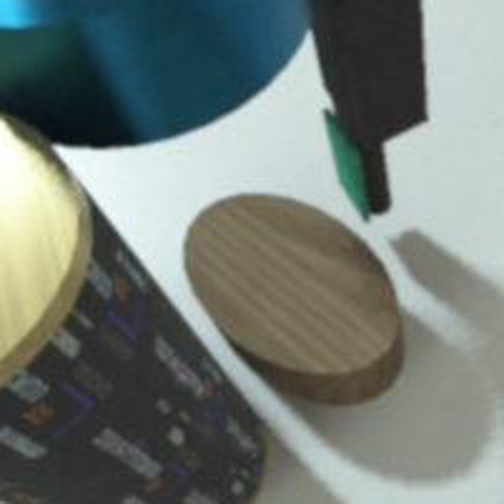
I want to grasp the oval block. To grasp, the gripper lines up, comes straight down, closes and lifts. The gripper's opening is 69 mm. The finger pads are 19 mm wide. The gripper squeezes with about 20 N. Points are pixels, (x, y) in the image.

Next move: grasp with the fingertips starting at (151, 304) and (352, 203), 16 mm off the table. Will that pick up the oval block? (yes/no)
yes
